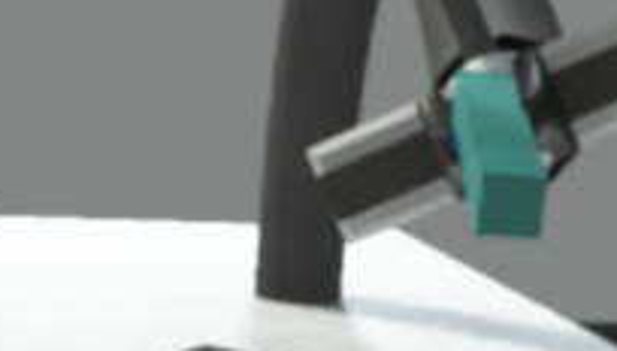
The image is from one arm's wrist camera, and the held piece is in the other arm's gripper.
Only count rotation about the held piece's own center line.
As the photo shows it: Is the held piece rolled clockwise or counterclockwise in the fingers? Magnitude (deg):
Clockwise, 29 deg

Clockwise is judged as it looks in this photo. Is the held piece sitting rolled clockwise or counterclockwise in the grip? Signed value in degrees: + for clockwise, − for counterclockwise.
29

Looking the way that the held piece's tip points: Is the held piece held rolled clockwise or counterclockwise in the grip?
Counterclockwise
